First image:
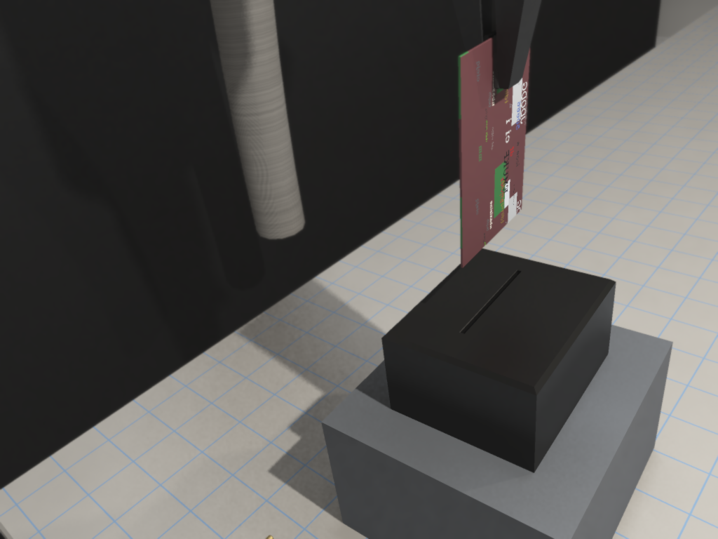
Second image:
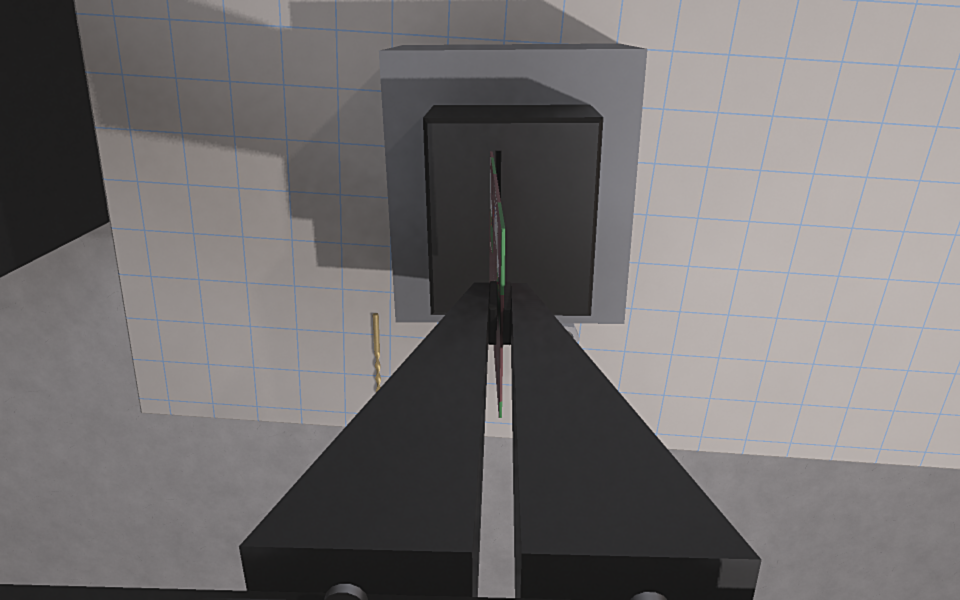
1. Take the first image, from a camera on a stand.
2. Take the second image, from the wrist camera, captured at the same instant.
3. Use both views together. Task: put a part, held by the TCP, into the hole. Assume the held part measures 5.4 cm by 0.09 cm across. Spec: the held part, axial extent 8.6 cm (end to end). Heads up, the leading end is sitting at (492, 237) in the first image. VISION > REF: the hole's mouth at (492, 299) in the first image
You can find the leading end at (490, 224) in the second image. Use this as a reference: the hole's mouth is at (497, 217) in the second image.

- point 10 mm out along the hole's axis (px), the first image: (492, 281)
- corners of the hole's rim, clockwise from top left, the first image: (517, 270), (520, 271), (464, 332), (460, 331)
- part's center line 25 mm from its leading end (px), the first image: (494, 185)
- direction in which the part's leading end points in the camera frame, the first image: [0.10, 0.82, 0.57]
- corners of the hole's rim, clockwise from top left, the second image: (495, 152), (500, 152), (500, 278), (495, 278)
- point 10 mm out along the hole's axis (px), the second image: (497, 224)
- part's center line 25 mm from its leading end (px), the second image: (493, 247)
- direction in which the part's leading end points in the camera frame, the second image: [-0.02, -0.41, 0.91]
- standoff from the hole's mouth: 28.9 mm
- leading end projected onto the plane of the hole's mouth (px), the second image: (492, 204)
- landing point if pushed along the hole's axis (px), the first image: (493, 291)
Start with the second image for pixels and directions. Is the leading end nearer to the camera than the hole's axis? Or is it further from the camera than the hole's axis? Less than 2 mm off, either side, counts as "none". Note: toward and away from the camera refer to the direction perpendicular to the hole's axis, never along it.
nearer
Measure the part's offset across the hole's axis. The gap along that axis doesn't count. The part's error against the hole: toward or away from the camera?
Toward
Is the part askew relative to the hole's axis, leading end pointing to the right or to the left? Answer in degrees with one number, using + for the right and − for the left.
-3
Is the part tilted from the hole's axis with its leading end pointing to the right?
no
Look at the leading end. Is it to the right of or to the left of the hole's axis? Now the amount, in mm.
left, 2.7 mm
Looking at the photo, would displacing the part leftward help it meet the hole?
No
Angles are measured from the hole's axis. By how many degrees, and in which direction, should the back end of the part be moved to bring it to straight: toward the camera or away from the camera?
2°, toward the camera
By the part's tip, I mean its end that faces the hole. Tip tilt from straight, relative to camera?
2° toward the camera.
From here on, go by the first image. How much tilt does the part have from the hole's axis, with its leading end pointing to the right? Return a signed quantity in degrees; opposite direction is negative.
-2
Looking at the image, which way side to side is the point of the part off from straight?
Left
